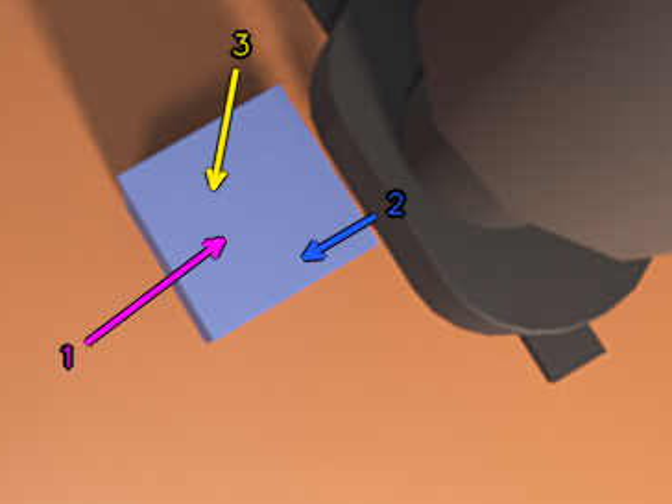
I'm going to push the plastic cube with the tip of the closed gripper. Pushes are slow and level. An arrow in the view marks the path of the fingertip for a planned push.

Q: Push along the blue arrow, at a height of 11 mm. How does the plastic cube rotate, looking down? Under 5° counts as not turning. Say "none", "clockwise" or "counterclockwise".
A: clockwise
